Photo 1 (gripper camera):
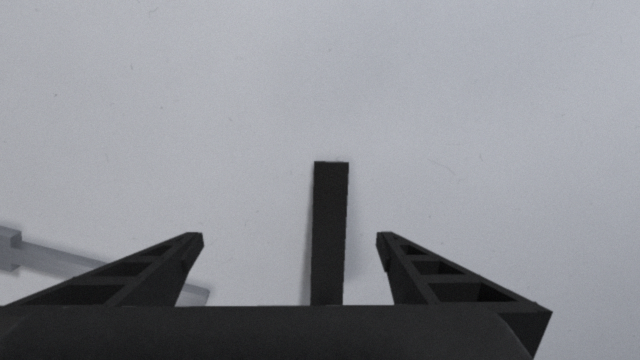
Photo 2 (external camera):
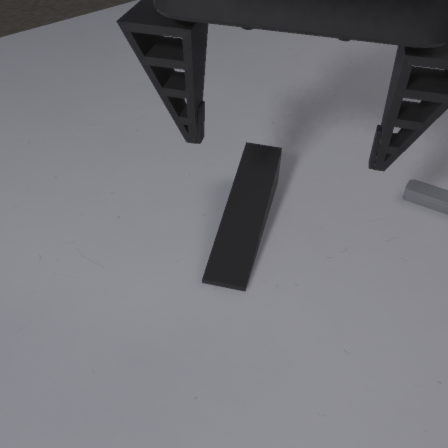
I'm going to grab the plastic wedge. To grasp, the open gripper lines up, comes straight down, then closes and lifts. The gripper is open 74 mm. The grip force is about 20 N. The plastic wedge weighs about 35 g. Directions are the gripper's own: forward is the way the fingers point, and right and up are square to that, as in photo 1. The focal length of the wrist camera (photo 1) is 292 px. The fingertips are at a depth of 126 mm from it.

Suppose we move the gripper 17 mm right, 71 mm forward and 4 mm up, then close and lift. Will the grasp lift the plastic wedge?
No.

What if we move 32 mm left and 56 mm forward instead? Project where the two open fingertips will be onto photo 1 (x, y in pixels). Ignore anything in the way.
(182, 186) and (305, 187)

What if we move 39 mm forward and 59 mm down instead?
(238, 283) and (356, 282)

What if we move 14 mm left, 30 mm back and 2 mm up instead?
(129, 284) and (353, 283)

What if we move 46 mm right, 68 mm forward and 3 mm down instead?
(312, 183) and (425, 183)

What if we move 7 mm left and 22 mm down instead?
(194, 279) and (356, 278)

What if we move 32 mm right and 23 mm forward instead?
(284, 213) and (430, 213)

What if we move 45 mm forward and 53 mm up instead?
(220, 99) and (367, 100)
